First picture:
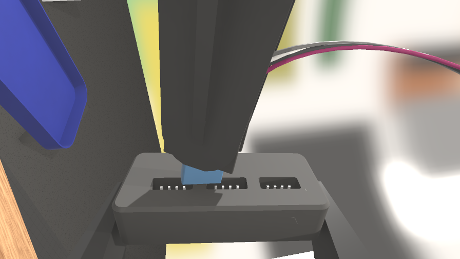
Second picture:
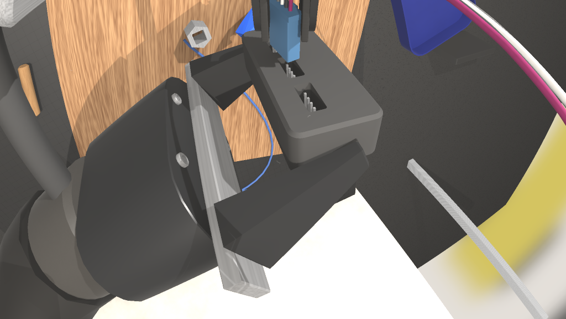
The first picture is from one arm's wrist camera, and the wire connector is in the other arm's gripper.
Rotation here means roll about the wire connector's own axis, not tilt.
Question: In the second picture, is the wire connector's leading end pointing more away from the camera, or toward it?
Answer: Away
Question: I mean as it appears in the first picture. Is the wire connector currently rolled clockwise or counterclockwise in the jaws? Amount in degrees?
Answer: Counterclockwise, 30°
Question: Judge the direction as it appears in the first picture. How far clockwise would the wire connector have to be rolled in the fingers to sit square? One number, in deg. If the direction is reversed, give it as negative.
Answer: +30
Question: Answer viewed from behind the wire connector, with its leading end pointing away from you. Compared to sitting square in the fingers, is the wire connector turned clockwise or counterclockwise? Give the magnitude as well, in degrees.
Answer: Counterclockwise, 30°
